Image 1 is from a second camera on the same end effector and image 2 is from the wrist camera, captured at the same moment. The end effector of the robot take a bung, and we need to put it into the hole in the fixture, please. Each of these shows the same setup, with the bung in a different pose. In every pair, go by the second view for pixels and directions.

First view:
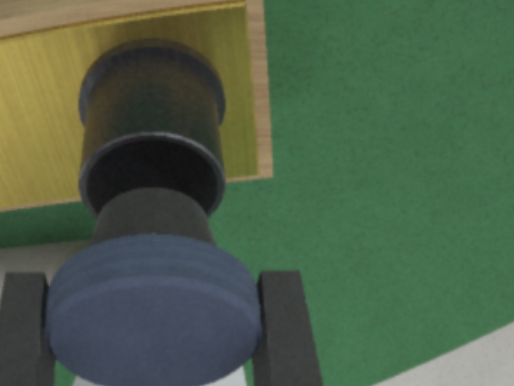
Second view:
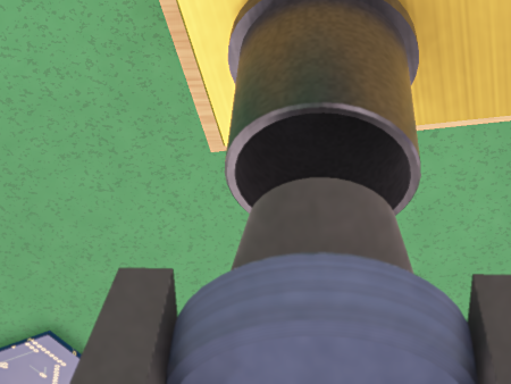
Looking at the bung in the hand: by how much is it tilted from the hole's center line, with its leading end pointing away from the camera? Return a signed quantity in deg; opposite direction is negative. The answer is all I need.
0
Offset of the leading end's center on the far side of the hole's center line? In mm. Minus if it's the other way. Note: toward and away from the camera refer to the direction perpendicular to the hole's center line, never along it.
-0.2
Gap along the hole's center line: 9.0 mm

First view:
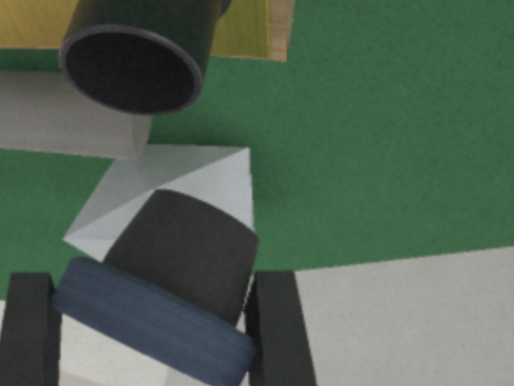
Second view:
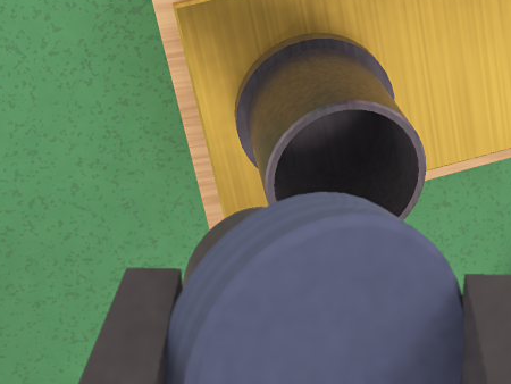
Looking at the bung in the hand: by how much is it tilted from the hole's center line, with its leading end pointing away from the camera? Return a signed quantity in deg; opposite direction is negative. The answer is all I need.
+6
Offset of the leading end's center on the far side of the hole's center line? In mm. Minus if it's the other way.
-6.3
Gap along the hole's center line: 25.0 mm

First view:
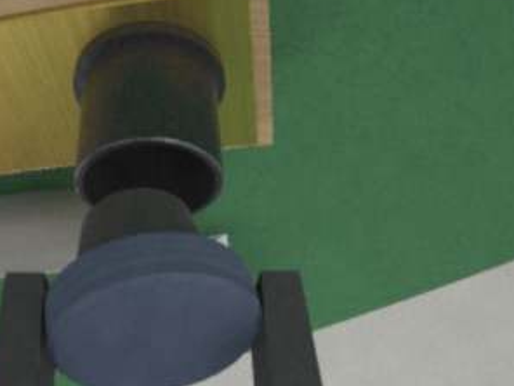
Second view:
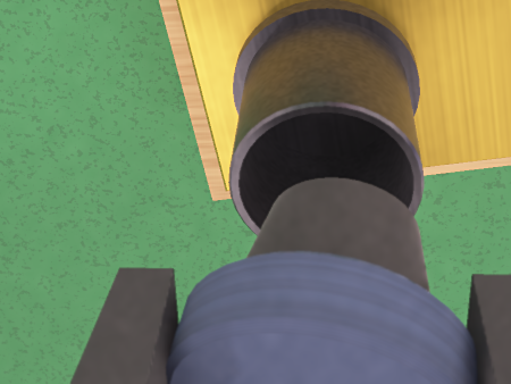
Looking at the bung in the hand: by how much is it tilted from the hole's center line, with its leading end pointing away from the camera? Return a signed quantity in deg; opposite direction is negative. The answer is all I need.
-11
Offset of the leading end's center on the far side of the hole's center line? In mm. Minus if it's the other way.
-0.2
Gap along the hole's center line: 8.9 mm

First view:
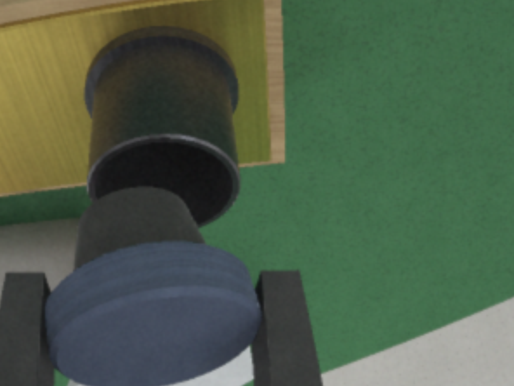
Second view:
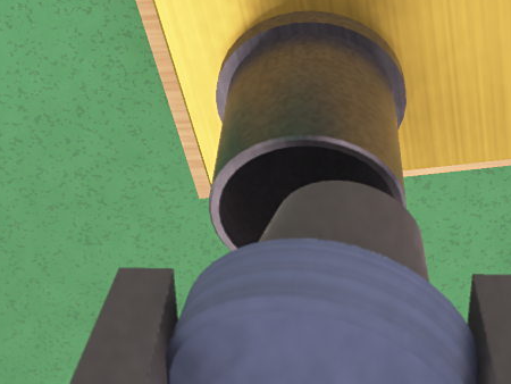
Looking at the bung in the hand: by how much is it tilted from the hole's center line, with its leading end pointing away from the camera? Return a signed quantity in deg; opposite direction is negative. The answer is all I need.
0
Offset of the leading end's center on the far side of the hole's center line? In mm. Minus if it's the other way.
-1.9
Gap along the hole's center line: 5.9 mm

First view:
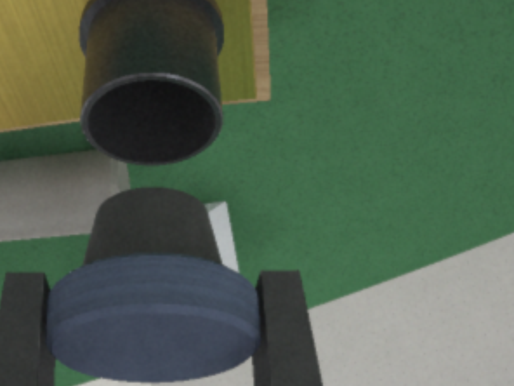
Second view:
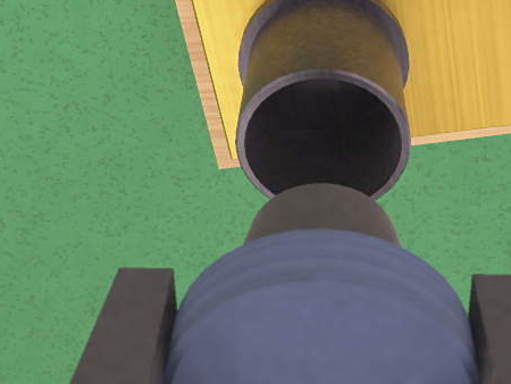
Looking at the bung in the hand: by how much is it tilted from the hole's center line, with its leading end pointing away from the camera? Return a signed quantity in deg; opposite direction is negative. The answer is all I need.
0
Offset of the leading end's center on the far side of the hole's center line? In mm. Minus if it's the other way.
0.0
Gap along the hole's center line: 21.4 mm
